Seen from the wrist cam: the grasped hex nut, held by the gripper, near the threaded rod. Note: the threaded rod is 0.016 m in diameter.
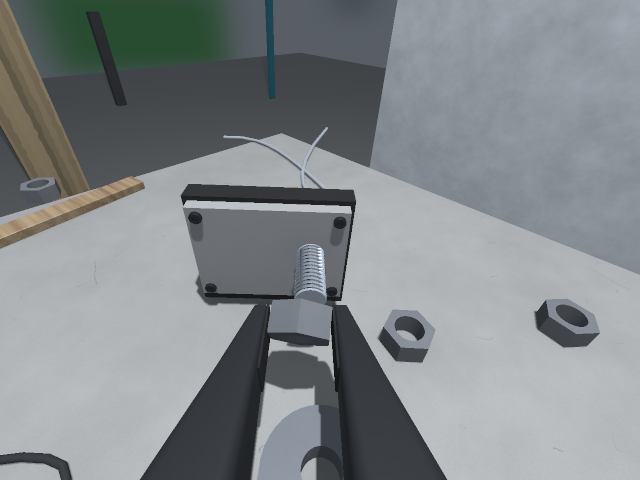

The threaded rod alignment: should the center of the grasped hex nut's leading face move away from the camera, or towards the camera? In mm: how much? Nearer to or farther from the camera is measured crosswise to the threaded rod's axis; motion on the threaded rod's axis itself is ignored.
3.8 mm away

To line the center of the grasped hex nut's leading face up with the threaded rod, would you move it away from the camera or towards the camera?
Away

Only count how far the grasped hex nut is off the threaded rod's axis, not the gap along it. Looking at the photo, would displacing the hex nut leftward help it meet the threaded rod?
No

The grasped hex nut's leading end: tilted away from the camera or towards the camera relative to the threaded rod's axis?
Towards

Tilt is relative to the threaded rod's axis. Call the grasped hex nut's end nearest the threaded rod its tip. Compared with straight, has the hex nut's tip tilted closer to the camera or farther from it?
Closer to the camera.

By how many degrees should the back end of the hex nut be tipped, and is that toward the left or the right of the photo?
6°, toward the right.

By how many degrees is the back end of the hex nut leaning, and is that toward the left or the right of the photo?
6°, toward the left.

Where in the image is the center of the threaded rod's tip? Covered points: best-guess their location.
[310, 300]

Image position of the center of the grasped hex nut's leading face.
[303, 308]

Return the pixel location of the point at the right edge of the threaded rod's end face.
[325, 300]

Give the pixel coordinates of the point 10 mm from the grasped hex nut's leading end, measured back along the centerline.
[300, 330]

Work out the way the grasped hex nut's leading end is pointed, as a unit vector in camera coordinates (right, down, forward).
[0.12, -0.88, 0.46]

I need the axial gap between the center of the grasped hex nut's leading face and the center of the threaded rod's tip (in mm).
7.5

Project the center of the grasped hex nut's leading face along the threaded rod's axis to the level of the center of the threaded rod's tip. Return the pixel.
[303, 295]

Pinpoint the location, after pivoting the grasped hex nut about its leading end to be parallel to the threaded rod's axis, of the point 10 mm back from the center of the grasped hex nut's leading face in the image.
[302, 326]
